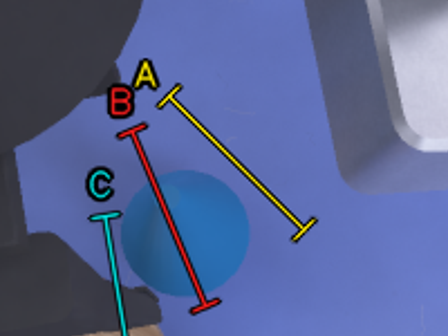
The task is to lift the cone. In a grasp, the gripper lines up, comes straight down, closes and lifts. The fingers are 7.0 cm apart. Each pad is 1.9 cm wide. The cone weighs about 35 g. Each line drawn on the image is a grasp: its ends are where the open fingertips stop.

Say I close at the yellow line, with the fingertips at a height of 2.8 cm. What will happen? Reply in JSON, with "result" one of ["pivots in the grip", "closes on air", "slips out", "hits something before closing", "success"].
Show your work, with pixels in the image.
Open fingertips: (169, 96) and (304, 229)
Way in: clear.
Between the pads: nothing. They close 0.6 cm to the side of it.
Answer: {"result": "closes on air"}
